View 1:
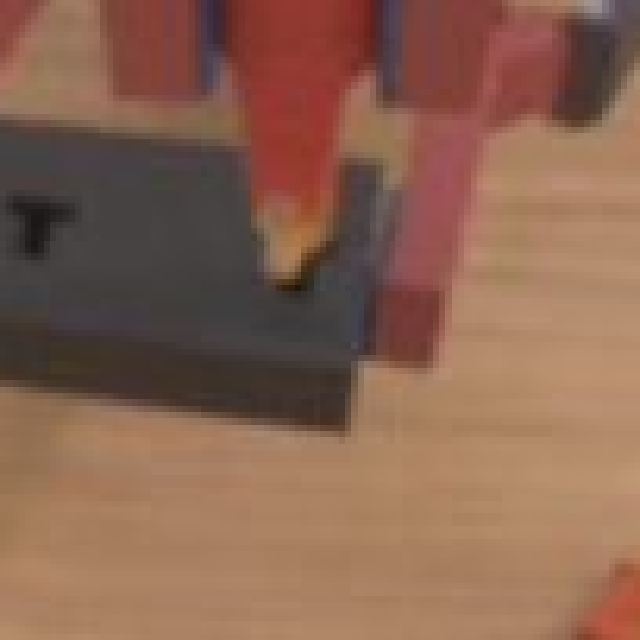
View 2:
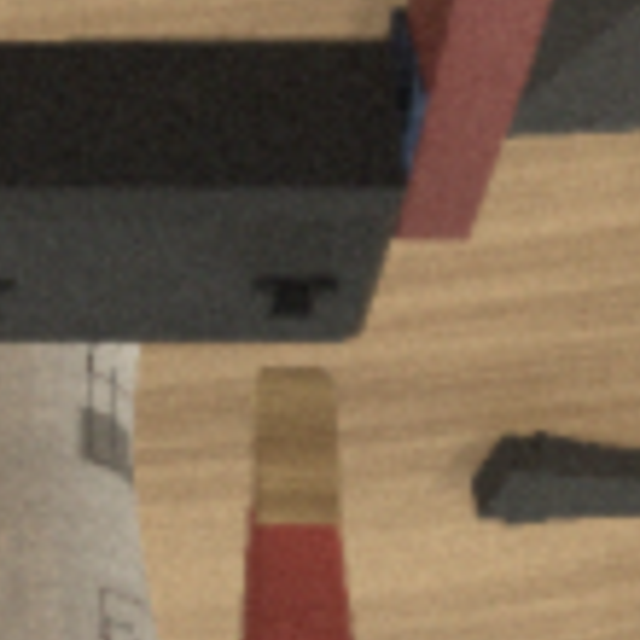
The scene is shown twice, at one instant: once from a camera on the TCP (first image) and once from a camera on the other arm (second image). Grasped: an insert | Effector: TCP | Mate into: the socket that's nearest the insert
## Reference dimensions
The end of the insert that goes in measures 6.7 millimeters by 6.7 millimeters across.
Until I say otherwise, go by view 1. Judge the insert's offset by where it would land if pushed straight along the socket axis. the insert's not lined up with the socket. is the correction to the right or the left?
to the right
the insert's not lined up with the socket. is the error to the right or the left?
to the left
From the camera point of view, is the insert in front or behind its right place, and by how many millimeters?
In front, 3.1 mm
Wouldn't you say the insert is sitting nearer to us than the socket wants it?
Yes
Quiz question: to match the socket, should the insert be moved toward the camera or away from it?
Away from it
